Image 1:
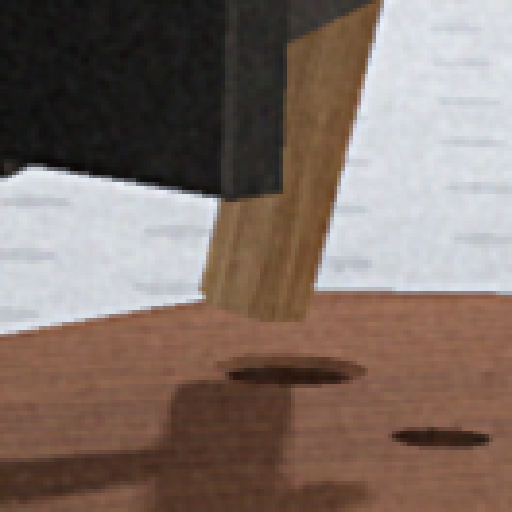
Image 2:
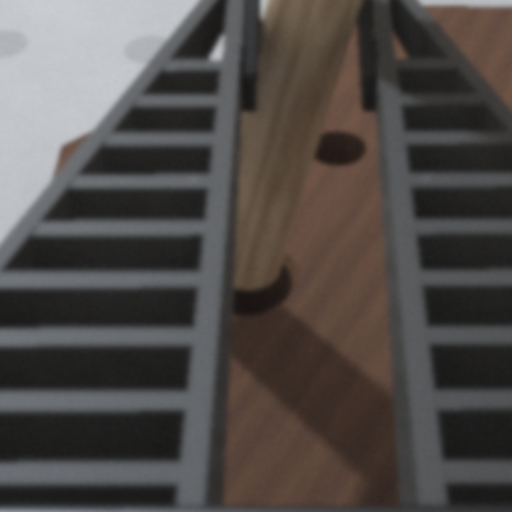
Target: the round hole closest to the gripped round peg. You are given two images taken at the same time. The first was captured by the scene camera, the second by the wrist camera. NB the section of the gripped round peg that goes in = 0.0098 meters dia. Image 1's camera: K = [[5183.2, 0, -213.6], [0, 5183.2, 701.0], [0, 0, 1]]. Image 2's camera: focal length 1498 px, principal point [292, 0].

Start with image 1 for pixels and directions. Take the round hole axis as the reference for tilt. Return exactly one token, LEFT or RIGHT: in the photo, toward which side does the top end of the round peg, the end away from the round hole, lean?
RIGHT
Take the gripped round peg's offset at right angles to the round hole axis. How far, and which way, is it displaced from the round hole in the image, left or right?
3.2 mm left
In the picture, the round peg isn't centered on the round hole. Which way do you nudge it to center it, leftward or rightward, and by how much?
Rightward, 3.2 mm
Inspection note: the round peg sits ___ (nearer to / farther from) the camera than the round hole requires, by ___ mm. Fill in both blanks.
Nearer to, 3.1 mm
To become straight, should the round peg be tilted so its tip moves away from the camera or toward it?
It should be tilted so its tip moves toward the camera.
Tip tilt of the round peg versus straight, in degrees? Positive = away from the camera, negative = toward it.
+9°
